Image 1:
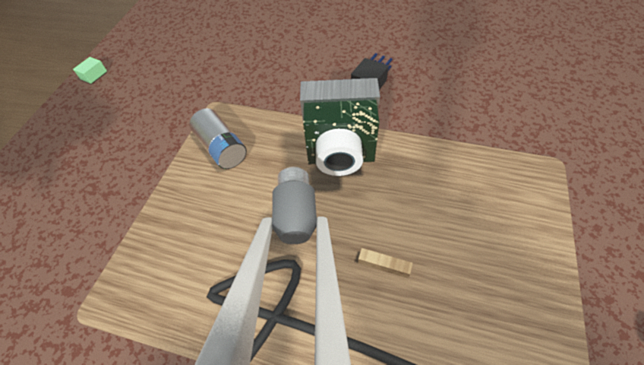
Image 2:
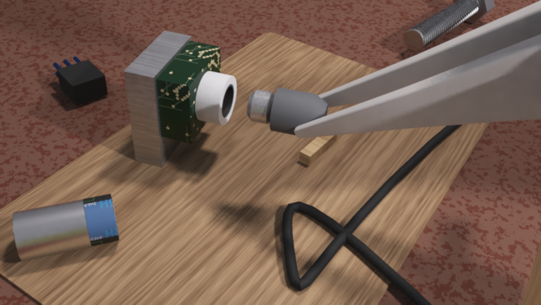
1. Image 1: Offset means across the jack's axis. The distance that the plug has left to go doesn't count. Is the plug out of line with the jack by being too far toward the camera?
Yes

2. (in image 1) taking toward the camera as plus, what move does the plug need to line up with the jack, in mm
-19.6 mm

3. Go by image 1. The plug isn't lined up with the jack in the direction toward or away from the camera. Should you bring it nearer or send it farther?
Farther

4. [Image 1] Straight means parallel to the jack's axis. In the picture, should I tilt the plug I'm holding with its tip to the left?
No

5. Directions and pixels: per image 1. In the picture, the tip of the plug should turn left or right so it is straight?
right

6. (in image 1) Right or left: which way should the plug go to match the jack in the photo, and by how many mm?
Right, 28.7 mm

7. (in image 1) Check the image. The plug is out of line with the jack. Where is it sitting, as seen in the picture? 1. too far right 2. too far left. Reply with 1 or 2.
2

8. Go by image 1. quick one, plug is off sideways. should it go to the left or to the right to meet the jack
to the right
